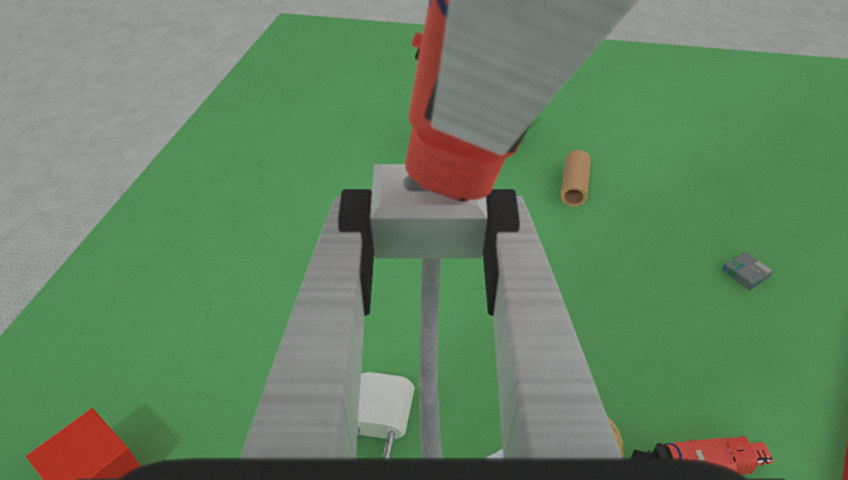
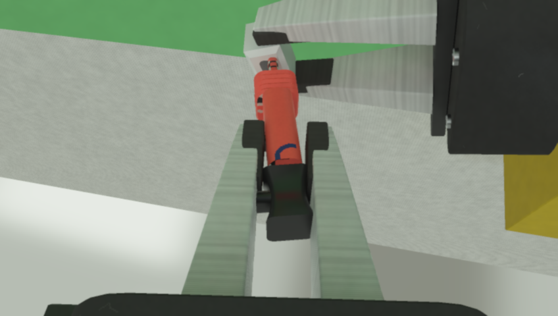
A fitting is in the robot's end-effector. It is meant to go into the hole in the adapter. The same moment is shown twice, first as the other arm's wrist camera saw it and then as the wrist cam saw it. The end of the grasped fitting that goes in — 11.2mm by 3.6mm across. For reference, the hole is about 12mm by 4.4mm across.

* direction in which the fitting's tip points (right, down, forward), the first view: [-0.13, 0.44, 0.89]
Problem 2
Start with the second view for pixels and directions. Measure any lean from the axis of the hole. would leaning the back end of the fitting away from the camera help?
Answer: yes
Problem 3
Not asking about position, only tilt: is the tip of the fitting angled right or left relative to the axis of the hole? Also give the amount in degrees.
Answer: left, 6°
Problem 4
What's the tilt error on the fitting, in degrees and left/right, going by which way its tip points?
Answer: 6° left
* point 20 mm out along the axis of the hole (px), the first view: [434, 107]
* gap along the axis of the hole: 1.1 mm
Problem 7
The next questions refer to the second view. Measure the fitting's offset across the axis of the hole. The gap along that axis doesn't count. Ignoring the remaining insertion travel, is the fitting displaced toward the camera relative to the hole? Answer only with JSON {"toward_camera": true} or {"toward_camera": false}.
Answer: {"toward_camera": true}
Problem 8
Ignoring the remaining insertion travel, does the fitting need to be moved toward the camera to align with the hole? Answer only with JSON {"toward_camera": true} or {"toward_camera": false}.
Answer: {"toward_camera": false}
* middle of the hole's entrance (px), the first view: [433, 182]
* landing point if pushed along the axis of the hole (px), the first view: [444, 192]
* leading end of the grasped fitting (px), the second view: [272, 68]
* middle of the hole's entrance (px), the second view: [268, 71]
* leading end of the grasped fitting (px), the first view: [444, 188]
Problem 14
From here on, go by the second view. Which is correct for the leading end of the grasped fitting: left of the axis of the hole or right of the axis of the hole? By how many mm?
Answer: right, 1.5 mm
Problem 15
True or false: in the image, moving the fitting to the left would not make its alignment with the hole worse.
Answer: True
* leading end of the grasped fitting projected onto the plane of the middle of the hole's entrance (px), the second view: [272, 66]
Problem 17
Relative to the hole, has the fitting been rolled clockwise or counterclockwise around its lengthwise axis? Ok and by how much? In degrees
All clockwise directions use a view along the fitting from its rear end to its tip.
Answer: clockwise, 17°
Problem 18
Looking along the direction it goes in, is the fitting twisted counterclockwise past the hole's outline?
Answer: No.
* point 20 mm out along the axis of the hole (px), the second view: [266, 114]
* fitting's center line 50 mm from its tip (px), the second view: [285, 175]
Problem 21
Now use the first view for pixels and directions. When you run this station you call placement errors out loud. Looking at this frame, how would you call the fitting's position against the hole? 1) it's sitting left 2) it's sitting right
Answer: 2
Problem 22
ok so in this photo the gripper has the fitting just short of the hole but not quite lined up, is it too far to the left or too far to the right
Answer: too far to the right
